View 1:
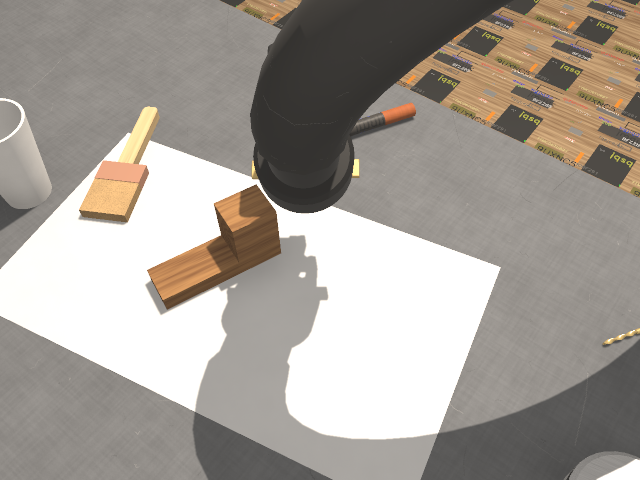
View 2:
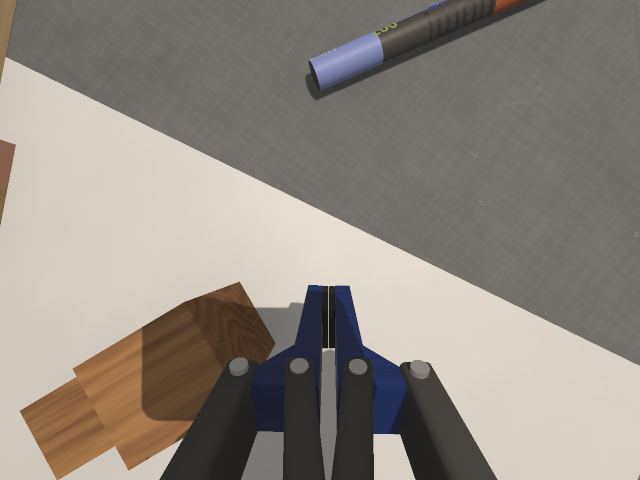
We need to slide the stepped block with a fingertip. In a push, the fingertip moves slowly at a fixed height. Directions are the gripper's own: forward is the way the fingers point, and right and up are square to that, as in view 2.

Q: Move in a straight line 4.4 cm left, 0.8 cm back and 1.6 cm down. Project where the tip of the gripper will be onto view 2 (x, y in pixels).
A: (212, 349)

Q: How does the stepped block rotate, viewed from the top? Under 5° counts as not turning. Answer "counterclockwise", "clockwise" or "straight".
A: straight
